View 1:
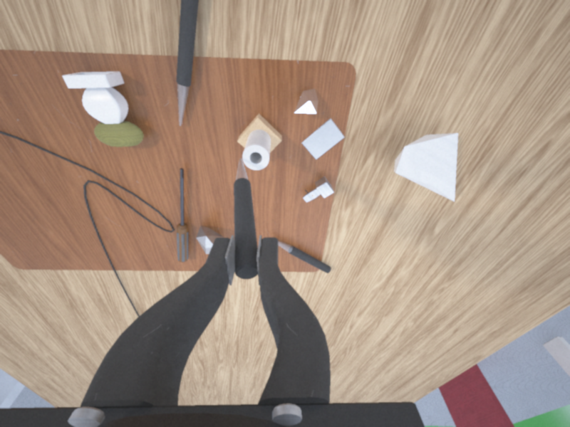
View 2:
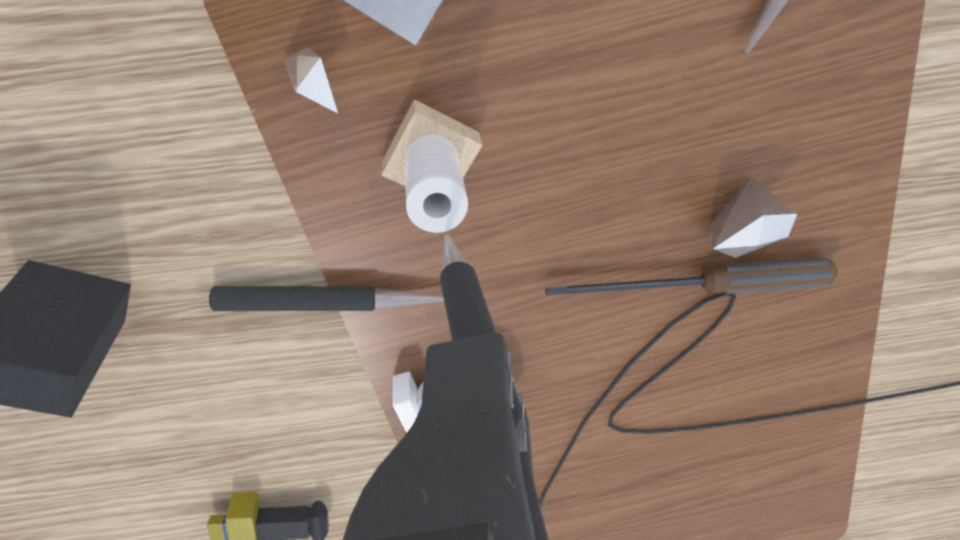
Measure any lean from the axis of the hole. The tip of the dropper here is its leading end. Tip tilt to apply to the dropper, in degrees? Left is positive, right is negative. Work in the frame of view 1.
-10°
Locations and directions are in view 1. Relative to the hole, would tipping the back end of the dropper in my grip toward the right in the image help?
No
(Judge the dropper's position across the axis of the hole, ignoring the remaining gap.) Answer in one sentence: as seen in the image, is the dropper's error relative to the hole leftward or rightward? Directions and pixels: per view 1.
Its error is leftward.
